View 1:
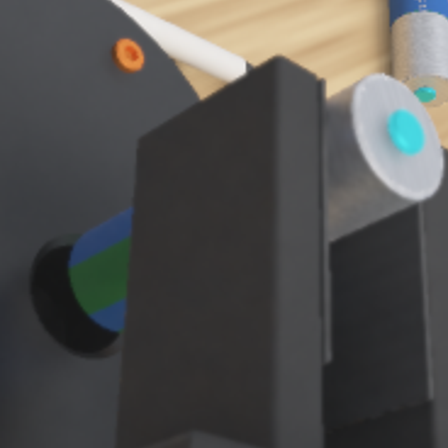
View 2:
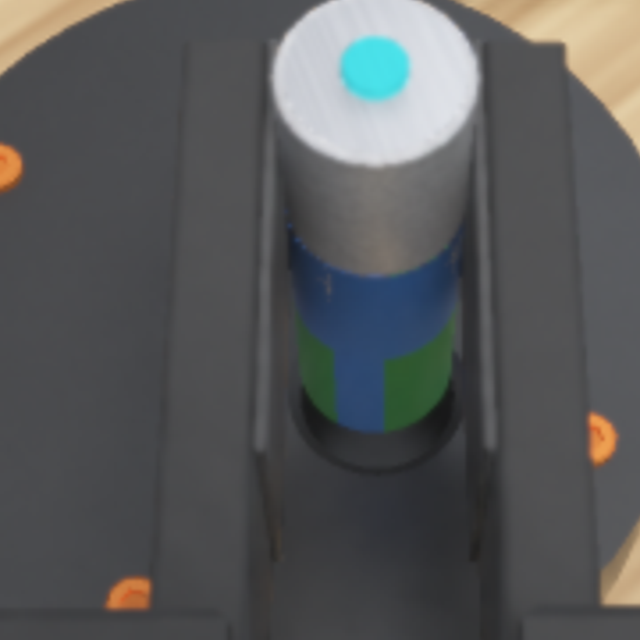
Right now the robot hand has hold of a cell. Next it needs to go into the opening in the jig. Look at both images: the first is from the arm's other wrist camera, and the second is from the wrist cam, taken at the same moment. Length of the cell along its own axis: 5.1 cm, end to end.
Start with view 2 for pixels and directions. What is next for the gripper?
It's lined up and straight, so push it straight in.
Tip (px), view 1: (113, 280)
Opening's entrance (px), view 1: (85, 295)
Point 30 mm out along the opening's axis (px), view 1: (235, 220)
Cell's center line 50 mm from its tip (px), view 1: (401, 134)
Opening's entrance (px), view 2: (377, 390)
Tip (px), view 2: (375, 362)
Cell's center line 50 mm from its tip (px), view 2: (375, 73)
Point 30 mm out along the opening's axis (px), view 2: (377, 248)
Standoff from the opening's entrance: 6.4 mm
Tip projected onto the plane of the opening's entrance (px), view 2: (375, 389)
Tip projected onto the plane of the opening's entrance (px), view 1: (84, 294)
